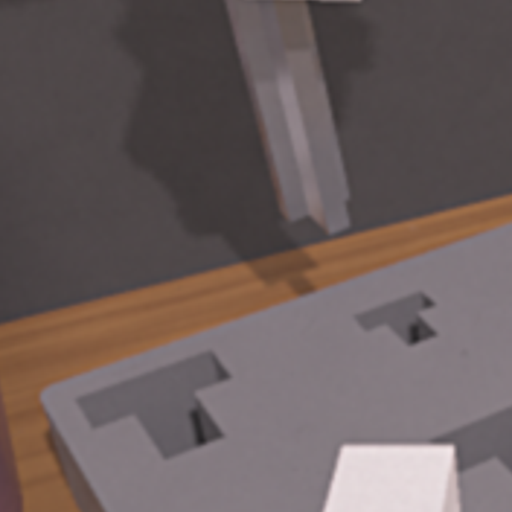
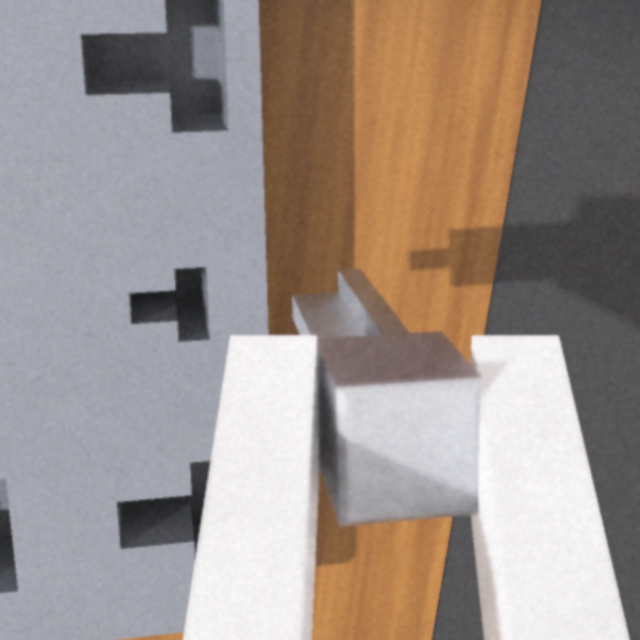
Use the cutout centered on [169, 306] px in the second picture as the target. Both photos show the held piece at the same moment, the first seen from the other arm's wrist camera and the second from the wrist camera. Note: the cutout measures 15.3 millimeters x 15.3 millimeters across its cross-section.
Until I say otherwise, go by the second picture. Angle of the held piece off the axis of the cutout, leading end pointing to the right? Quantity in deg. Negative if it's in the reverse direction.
0
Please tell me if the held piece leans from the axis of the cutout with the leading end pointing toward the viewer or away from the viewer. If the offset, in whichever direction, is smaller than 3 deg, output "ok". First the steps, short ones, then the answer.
If it were straight, the held piece would be seen about 21° from end-on
It's seen about 16° from end-on
Its tail end leans 21 - 16 = 5° toward the viewer, so its leading end points away from the viewer
=> Away
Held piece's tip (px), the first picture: (325, 215)
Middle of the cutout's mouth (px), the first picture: (404, 321)
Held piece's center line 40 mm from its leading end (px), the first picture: (282, 37)
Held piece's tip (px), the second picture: (327, 304)
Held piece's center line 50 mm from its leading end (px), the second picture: (372, 384)
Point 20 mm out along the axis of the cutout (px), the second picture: (173, 340)
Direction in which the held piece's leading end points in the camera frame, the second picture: [-0.17, -0.23, 0.96]
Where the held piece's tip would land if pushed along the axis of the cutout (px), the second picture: (319, 289)
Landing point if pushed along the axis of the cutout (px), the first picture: (331, 255)
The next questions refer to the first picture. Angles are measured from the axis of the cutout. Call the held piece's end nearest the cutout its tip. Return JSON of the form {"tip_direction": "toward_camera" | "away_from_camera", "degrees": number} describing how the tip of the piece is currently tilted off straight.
{"tip_direction": "away_from_camera", "degrees": 3}
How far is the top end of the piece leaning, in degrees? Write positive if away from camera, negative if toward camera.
-3°
